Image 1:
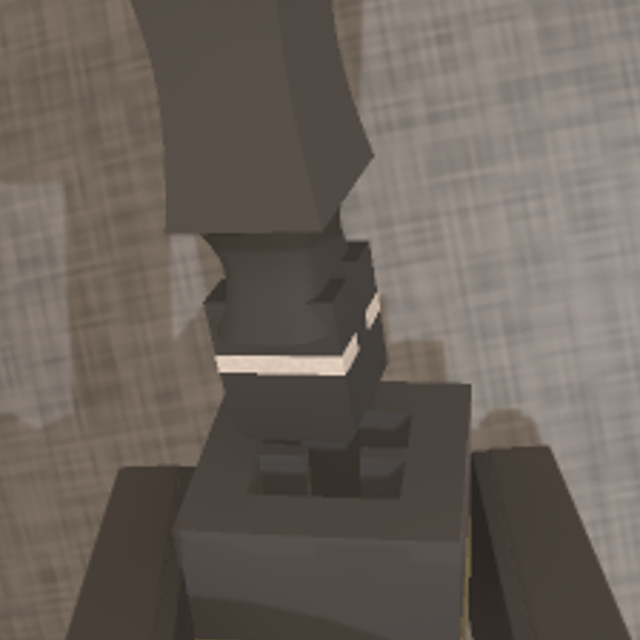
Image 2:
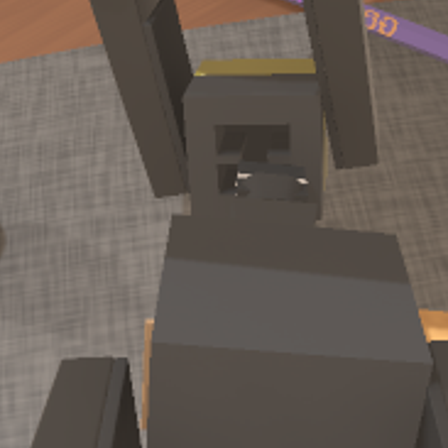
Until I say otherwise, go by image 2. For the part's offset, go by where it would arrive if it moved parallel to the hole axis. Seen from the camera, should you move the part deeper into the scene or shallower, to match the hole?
Shallower
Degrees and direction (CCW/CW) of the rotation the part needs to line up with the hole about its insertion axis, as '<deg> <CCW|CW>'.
9 CCW
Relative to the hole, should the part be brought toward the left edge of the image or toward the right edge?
It should be brought toward the left edge.
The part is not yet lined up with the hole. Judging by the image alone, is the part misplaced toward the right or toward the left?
Toward the right
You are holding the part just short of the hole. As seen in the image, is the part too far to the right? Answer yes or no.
Yes
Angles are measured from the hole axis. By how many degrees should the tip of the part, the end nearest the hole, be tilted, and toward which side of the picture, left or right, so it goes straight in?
6° to the right
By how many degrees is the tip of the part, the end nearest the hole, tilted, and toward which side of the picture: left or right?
6° to the left
